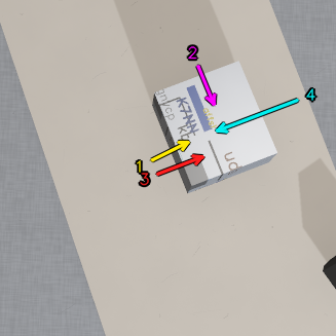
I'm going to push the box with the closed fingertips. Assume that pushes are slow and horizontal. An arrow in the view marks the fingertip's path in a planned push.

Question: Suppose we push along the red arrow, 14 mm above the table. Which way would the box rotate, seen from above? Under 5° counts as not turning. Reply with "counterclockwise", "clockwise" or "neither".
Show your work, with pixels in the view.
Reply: The push goes from (157, 173) to (202, 157).
In the view, it goes mostly right.
The center of mass is at (212, 128).
The push's line passes below the center of mass.
Pushing right, below the center of mass, turns it counterclockwise.
Answer: counterclockwise
